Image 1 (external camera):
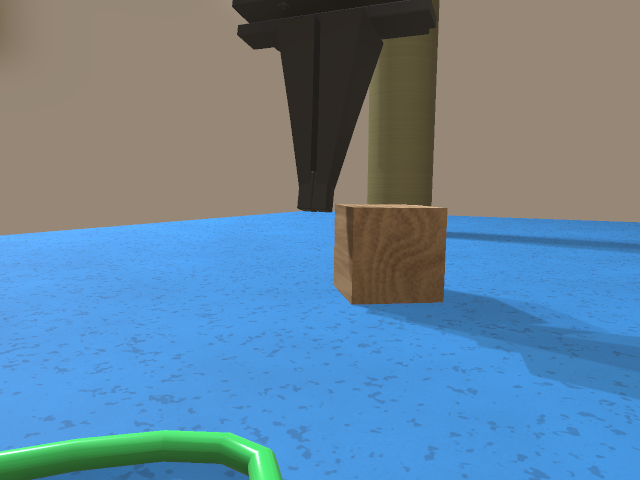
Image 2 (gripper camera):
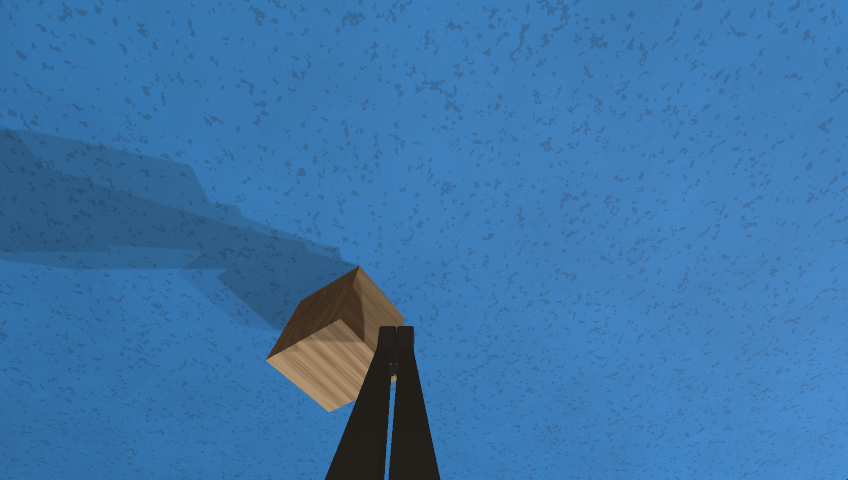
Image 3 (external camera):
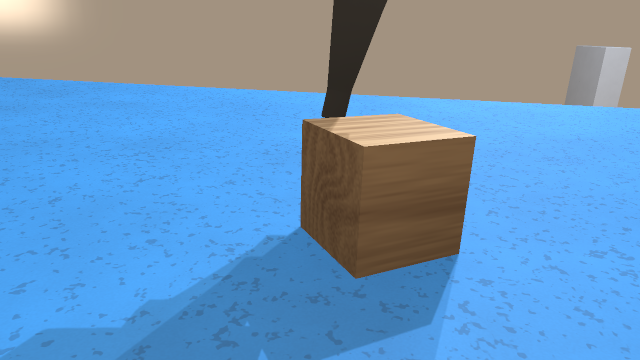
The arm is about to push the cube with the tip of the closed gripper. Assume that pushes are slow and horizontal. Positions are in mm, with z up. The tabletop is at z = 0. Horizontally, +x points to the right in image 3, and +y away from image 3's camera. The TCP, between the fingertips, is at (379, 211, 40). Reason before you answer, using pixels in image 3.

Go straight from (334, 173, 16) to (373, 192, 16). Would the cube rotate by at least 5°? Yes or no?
Center of mass: (379, 185)
Path: (205, 202) to (316, 187)
Looking along the push, its line passes 21 mm left of the center of mass.
Pushing on the left turns it clockwise.
Answer: Yes
